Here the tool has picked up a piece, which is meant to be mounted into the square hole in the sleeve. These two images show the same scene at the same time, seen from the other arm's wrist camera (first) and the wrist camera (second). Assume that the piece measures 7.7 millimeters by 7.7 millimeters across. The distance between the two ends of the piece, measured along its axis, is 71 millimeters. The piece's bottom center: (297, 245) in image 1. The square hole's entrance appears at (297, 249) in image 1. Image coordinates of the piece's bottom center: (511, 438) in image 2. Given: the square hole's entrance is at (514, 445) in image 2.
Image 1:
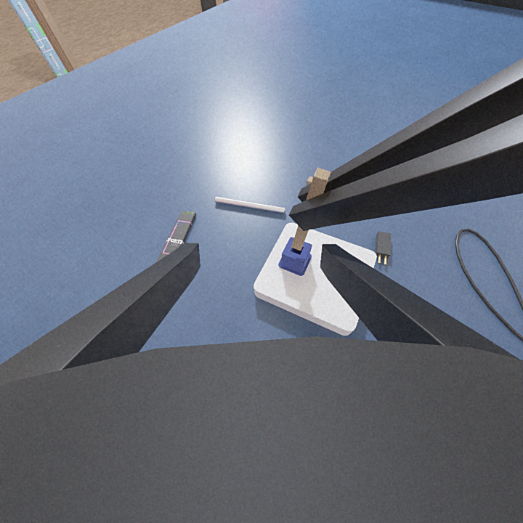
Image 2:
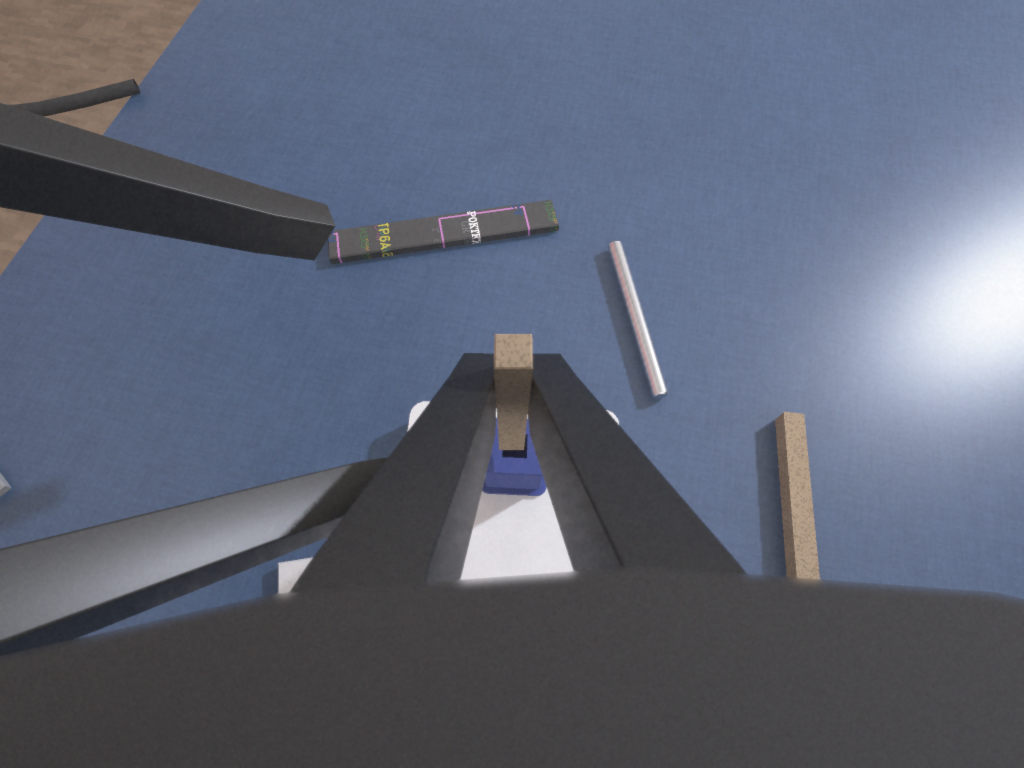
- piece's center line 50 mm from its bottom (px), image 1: (313, 200)
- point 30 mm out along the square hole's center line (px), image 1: (301, 225)
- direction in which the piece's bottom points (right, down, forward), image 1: [-0.06, 0.48, 0.88]
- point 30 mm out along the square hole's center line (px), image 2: (516, 410)
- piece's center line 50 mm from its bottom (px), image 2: (512, 384)
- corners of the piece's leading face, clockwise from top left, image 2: (499, 426), (523, 426), (523, 450), (499, 450)
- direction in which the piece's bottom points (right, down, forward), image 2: [-0.01, 0.32, 0.95]
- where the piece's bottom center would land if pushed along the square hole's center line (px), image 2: (511, 445)
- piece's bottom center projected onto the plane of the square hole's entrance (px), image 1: (296, 250)
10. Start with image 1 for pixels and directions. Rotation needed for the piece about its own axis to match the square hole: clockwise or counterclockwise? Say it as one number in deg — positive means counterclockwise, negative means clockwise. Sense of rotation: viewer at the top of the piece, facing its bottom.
-3
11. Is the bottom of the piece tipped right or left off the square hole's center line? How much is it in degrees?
left, 5°
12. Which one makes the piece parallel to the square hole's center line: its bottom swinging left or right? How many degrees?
right, 5°
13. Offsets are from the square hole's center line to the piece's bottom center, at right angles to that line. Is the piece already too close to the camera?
Yes
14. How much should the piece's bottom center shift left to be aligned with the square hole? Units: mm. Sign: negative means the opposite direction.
-0.3
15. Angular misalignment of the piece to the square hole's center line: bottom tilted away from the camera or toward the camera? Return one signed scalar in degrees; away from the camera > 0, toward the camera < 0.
1
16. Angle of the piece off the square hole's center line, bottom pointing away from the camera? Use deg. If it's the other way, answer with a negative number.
1
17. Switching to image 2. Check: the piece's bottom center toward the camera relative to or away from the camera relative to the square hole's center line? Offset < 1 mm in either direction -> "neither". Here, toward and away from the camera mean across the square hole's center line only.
neither
